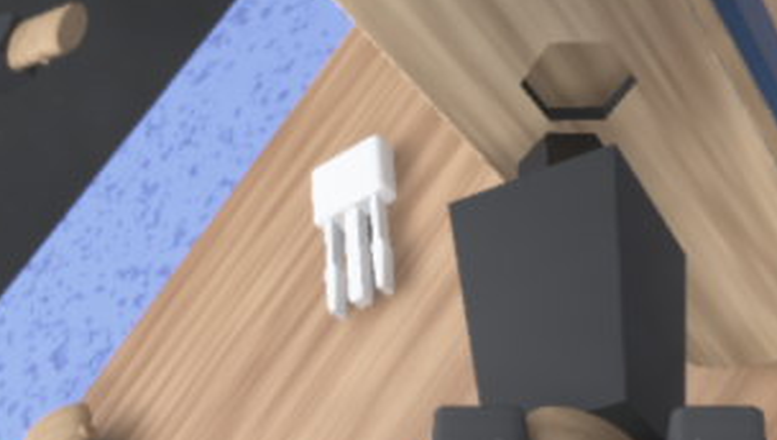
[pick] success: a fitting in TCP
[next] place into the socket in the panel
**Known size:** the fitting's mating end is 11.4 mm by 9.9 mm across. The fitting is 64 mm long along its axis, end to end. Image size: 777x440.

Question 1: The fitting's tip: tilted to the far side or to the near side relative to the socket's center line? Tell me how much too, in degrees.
near side, 1°
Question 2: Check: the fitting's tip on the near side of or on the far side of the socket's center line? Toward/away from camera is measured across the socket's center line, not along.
far side
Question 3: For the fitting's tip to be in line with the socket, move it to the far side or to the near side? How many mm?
near side, 6 mm
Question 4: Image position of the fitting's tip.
[567, 161]
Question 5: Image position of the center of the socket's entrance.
[578, 83]
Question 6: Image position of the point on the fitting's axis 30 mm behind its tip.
[584, 390]
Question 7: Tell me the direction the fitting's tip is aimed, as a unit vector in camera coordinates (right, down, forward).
[-0.06, -0.88, 0.48]
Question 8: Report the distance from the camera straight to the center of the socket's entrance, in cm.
12.1 cm
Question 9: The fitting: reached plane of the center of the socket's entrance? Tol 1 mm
no
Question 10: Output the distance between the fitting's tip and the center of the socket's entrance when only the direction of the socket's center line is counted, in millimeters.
6 mm
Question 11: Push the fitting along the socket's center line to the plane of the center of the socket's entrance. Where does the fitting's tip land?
[564, 123]
